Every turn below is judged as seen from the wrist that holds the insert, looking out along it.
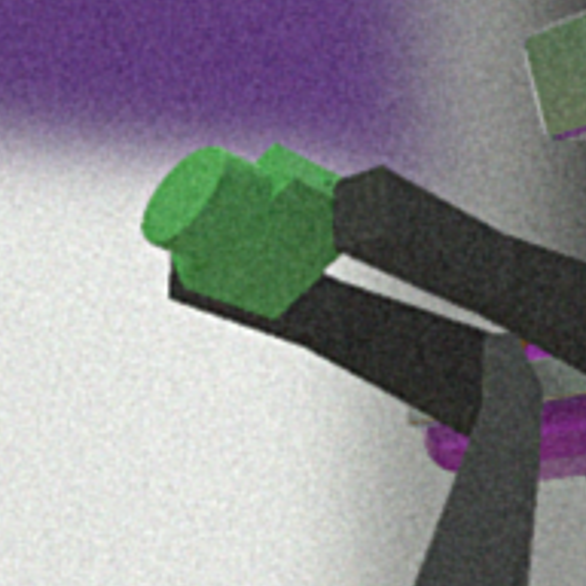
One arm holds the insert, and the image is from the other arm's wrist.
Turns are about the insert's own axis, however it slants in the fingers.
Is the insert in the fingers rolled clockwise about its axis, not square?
yes
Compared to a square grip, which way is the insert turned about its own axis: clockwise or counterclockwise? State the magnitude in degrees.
clockwise, 29 deg
